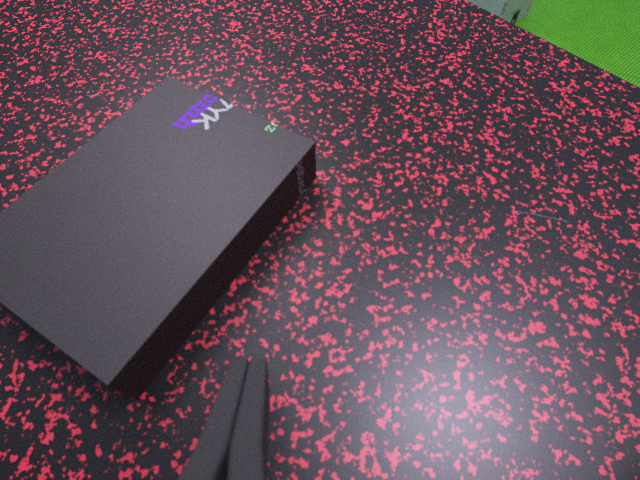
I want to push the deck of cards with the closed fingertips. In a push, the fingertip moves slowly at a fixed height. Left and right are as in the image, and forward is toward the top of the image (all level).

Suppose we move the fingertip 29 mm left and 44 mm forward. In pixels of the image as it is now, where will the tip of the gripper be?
(169, 232)

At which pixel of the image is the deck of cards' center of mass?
(155, 212)

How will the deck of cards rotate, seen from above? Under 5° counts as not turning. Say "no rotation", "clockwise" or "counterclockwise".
no rotation
